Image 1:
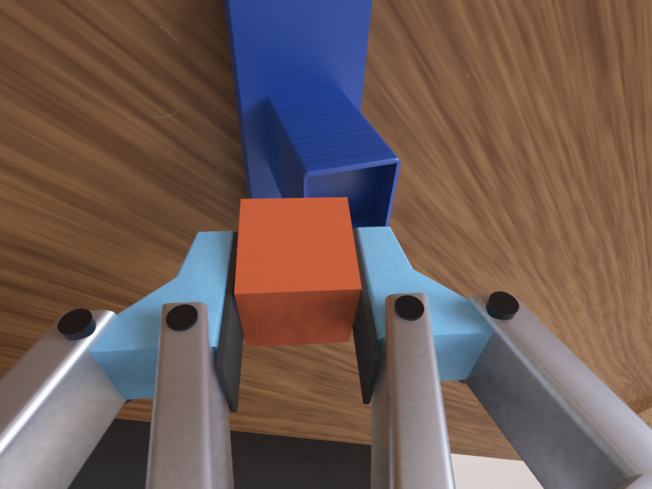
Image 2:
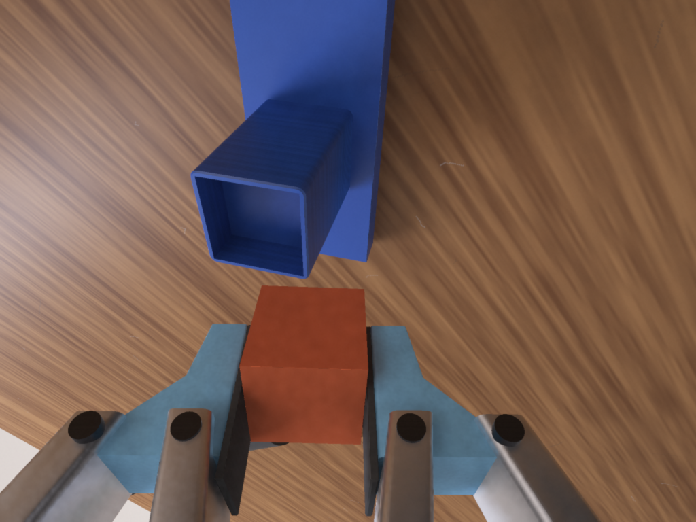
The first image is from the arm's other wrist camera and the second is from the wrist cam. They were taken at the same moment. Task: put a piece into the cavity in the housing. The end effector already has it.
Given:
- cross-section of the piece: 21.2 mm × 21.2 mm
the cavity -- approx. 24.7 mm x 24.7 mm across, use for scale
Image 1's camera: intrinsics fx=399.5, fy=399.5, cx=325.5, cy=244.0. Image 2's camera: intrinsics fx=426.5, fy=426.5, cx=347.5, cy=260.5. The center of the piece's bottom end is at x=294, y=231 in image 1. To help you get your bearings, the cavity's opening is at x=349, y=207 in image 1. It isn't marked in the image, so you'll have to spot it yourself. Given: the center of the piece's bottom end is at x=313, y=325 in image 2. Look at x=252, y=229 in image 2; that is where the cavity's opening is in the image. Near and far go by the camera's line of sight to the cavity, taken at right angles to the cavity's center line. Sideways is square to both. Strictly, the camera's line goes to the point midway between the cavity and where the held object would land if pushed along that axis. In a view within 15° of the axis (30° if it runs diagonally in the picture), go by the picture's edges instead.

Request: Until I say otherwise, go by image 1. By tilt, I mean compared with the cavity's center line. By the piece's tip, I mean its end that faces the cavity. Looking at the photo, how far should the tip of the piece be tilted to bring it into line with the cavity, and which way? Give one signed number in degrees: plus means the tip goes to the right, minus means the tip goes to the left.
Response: -15°
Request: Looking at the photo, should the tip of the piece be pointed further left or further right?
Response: It should be pointed further left.
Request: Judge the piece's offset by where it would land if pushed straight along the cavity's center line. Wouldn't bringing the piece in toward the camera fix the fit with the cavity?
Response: No
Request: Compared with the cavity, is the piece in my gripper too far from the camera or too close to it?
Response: It's too close to the camera.
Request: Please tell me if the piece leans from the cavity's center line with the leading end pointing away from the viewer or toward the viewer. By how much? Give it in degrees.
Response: toward, 2 deg
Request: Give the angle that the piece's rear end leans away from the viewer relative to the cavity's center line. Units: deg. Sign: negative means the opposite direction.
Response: 2
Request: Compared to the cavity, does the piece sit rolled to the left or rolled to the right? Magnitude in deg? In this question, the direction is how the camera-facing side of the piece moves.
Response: 0 deg
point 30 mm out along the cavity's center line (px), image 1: x=396, y=288
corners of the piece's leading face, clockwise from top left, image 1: x=240, y=198, x=347, y=197, x=338, y=258, x=250, y=261
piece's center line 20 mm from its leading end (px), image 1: x=298, y=313
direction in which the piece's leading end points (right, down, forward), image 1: [-0.08, -0.79, 0.61]
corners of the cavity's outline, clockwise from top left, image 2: x=194, y=176, x=299, y=193, x=303, y=276, x=214, y=258
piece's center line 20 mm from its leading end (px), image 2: x=305, y=400
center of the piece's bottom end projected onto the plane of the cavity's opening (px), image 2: x=332, y=276
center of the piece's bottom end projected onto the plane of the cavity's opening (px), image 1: x=277, y=189
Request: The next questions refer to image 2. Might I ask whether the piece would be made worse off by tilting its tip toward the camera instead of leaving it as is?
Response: No
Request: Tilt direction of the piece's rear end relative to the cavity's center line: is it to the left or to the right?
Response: right
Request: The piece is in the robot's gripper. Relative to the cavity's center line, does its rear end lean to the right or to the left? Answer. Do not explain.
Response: right
